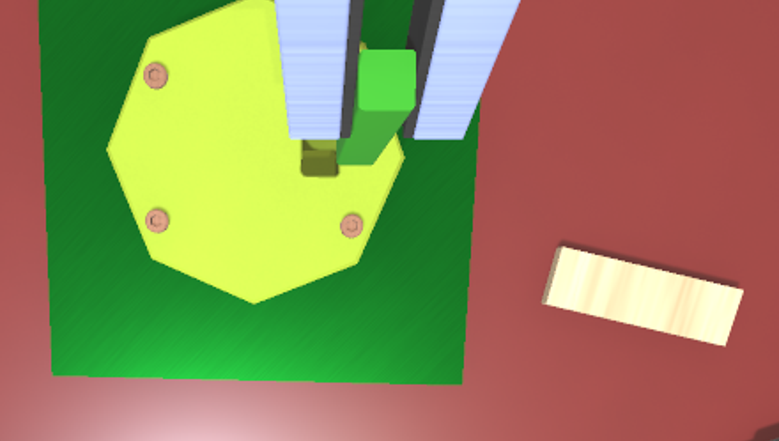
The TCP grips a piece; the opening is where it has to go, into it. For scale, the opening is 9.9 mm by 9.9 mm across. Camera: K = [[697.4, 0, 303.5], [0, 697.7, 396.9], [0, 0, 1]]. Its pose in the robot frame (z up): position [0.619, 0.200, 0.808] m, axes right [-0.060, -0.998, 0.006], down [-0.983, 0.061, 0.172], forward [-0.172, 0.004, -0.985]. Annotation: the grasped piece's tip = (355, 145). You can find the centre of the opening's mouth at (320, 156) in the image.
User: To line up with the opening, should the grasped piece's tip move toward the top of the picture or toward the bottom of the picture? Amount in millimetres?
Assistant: 1 mm up
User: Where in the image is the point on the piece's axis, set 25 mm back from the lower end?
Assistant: (367, 121)
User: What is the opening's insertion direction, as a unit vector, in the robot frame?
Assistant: [0.00, 0.00, -1.00]
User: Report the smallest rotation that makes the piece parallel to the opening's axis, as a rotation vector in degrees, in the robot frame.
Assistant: [-1, 0, 0]
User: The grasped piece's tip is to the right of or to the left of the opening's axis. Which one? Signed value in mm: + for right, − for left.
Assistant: +8
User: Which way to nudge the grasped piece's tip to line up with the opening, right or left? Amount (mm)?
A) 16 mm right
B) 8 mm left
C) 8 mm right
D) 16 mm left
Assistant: B
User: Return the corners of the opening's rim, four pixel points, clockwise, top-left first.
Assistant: (301, 135), (340, 136), (339, 176), (301, 175)
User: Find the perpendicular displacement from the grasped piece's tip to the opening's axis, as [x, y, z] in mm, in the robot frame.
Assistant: [1.3, 7.5, 0.0]
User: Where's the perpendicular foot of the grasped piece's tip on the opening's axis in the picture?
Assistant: (323, 141)
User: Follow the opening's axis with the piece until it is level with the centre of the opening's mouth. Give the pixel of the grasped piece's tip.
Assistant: (349, 159)
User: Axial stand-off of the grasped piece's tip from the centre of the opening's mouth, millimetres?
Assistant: Can't tell exactly from nearly end-on: probably 13 to 33 mm. A look from the side would settle it.
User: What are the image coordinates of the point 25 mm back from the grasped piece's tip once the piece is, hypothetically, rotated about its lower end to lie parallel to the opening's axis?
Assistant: (365, 121)
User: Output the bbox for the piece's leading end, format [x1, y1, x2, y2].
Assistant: [336, 125, 375, 165]
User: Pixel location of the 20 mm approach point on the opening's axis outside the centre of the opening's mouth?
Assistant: (323, 141)
